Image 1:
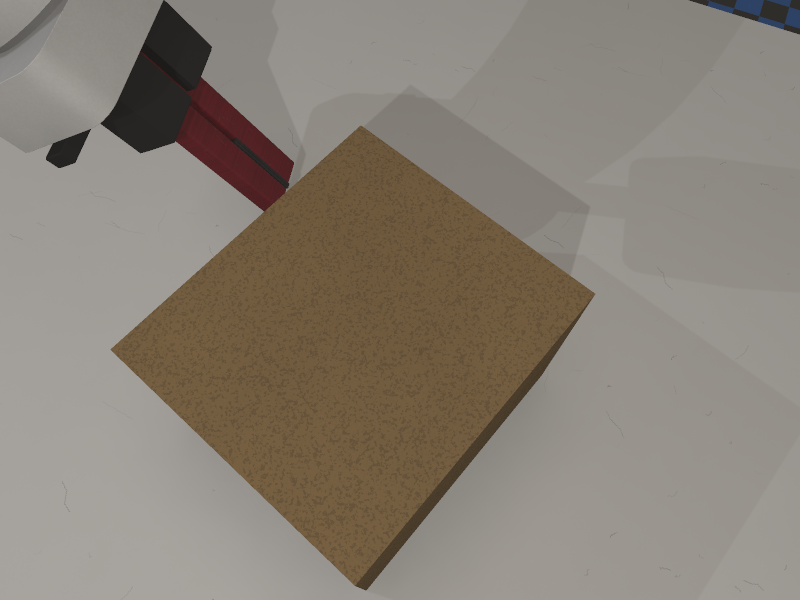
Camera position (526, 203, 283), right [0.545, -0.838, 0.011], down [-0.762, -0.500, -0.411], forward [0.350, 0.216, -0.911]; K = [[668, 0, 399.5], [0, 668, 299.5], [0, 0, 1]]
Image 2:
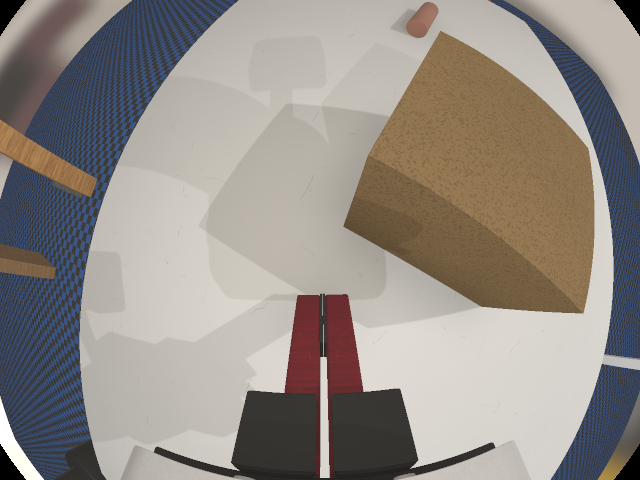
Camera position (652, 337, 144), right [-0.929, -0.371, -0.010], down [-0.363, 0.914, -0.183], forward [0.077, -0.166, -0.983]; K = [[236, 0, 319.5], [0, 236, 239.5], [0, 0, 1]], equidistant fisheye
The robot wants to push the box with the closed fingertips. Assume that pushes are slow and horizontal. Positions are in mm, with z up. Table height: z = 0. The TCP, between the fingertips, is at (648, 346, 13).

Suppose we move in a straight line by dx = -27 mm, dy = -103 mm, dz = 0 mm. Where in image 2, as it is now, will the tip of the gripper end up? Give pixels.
(417, 164)

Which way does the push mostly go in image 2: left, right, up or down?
up

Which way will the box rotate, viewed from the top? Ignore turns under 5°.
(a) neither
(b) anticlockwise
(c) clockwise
c
